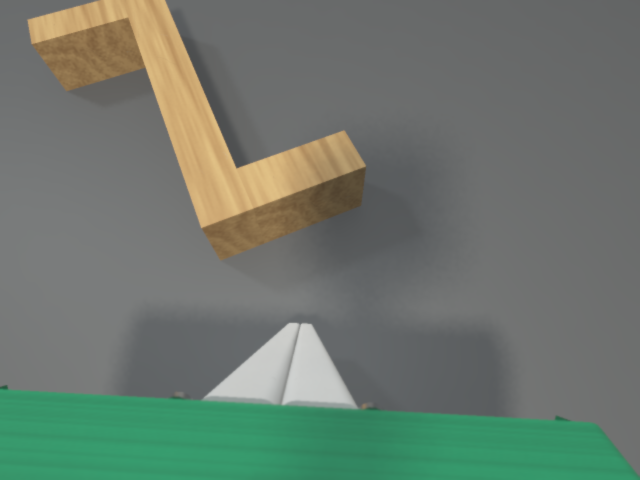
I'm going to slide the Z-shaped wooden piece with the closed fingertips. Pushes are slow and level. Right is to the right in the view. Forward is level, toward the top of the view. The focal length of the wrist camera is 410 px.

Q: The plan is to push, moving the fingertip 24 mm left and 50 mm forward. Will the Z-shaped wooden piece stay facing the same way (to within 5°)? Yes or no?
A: Yes
